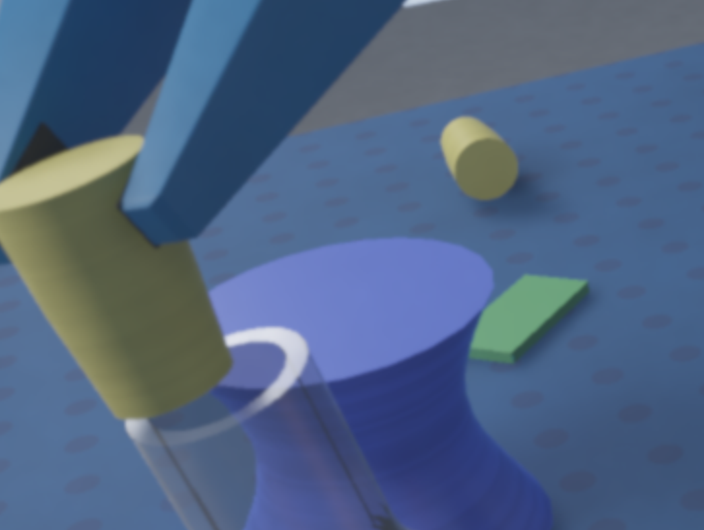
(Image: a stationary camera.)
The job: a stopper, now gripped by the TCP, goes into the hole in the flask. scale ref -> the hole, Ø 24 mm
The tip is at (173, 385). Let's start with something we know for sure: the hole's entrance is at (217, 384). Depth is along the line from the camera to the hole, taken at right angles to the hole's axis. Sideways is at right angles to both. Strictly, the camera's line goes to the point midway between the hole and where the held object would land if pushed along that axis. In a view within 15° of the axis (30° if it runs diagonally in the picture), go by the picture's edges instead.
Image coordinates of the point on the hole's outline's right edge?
(284, 349)

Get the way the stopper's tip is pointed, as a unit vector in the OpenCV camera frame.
[0.28, 0.86, 0.43]

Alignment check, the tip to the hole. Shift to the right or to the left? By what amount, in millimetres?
Right, 6 mm

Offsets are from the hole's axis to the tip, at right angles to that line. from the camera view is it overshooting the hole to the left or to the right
to the left

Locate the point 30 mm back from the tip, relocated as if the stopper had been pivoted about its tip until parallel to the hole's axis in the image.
(82, 227)

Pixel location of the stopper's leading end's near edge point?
(184, 405)

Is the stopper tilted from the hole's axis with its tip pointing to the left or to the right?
Left

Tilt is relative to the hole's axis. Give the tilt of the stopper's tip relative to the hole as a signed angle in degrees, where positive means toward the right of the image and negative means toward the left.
-2°

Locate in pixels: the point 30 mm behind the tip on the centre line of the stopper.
(87, 219)

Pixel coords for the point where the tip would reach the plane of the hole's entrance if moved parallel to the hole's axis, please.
(183, 402)

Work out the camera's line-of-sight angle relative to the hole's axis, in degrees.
64°

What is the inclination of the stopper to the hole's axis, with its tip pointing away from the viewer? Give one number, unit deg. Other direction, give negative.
-5

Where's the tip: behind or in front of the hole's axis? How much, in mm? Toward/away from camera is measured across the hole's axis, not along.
0 mm

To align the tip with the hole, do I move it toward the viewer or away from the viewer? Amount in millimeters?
0 mm

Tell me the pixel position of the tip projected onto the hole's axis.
(207, 367)
